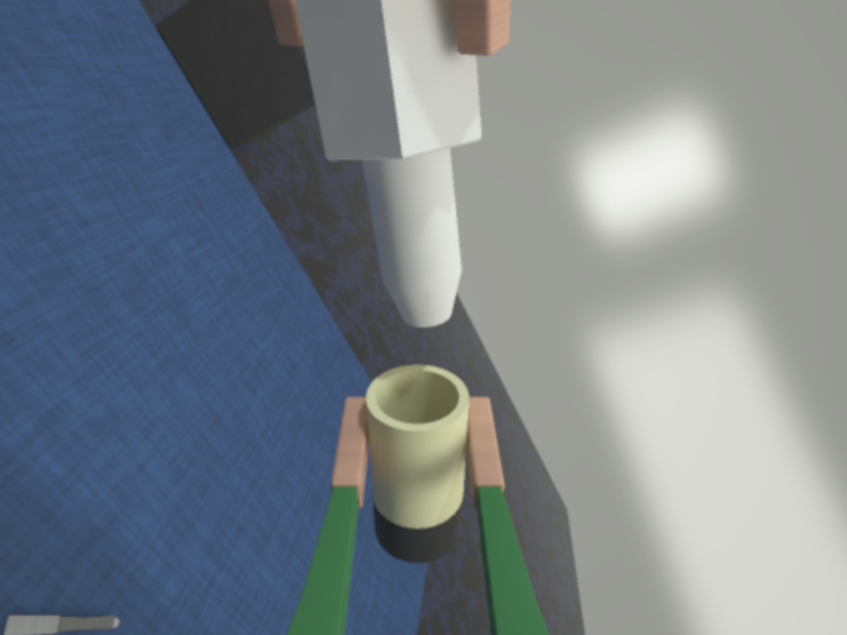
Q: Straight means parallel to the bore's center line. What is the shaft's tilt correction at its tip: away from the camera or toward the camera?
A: The tip needs 3° away from the camera.

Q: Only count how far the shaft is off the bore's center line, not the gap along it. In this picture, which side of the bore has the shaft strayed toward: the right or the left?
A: It has strayed toward the right.

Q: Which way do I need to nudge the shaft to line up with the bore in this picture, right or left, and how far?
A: Left, 2 mm

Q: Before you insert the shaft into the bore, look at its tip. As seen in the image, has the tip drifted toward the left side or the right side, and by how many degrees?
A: The right side, 7 degrees

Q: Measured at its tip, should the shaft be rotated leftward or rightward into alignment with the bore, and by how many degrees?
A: Leftward, 7°

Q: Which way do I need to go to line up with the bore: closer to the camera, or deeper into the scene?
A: Closer to the camera.

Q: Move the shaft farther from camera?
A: No
